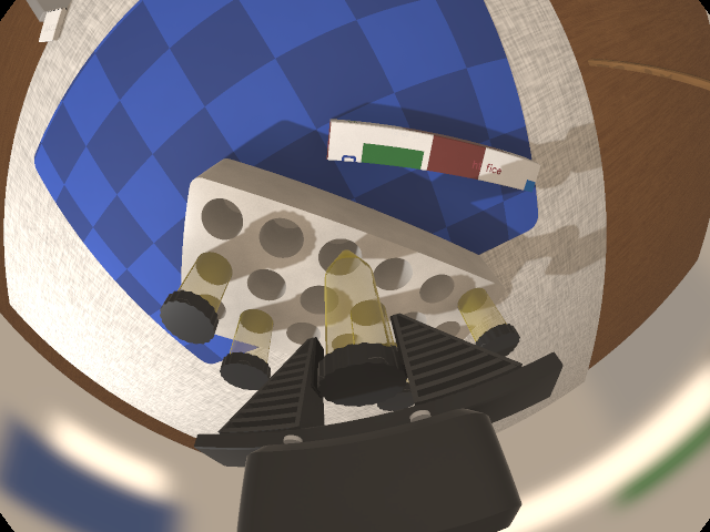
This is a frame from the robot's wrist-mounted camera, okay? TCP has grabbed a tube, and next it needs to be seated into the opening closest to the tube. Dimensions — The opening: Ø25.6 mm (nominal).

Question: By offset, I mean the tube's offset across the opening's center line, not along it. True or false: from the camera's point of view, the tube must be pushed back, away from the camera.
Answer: True

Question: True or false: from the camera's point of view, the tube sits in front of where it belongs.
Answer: True

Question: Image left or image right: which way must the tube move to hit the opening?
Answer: Image left

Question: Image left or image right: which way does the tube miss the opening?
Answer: Image right

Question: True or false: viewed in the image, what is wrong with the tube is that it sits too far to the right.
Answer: True
